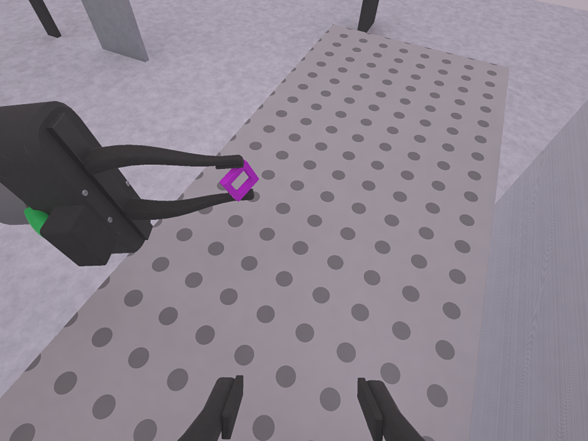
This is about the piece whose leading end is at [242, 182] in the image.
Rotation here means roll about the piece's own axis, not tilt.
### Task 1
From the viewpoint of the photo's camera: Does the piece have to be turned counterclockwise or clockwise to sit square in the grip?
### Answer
Clockwise
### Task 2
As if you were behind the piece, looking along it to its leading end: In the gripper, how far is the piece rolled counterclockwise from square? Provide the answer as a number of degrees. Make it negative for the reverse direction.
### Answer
-14.7
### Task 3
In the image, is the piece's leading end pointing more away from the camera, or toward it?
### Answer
Toward
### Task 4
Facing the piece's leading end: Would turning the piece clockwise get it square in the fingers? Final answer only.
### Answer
Yes
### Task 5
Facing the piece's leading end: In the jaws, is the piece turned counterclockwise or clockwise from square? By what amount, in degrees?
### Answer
Counterclockwise, 14.7 deg
